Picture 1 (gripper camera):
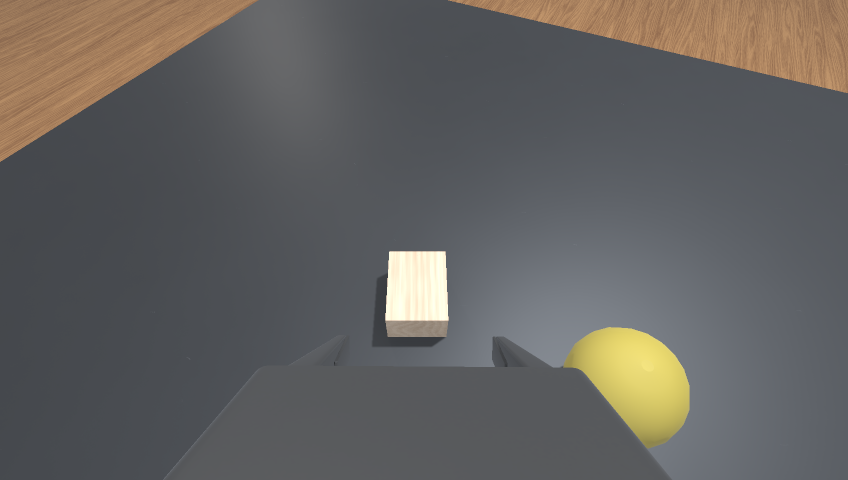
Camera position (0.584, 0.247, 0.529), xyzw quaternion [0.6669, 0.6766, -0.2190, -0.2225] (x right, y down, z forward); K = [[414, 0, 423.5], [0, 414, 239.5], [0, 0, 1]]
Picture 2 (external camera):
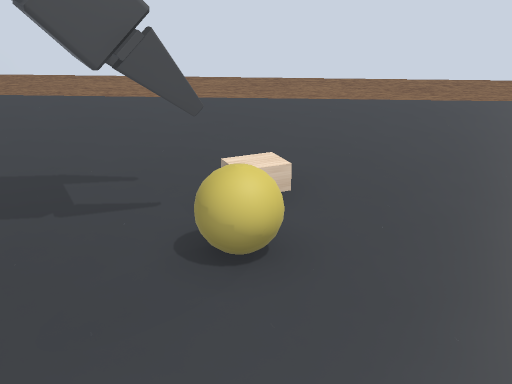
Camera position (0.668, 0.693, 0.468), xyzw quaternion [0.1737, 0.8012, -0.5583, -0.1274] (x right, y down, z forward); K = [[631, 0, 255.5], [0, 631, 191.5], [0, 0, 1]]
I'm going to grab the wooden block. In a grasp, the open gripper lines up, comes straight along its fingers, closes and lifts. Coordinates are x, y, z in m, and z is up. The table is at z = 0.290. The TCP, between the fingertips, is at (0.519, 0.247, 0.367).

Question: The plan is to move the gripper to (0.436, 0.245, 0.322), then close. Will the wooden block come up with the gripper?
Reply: No

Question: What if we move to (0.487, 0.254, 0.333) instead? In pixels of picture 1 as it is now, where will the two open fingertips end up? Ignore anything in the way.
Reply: (380, 312) and (492, 313)

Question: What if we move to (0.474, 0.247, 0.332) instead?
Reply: (368, 291) and (475, 292)

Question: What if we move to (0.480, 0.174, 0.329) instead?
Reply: (232, 302) and (340, 303)

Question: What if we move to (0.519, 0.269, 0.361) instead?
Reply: (405, 352) and (543, 353)

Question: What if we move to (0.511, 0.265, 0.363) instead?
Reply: (396, 333) and (532, 334)

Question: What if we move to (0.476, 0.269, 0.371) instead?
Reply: (407, 254) and (533, 255)

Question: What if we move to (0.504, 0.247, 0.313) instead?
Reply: (366, 359) and (475, 360)

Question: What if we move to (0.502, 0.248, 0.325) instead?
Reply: (366, 347) and (479, 348)
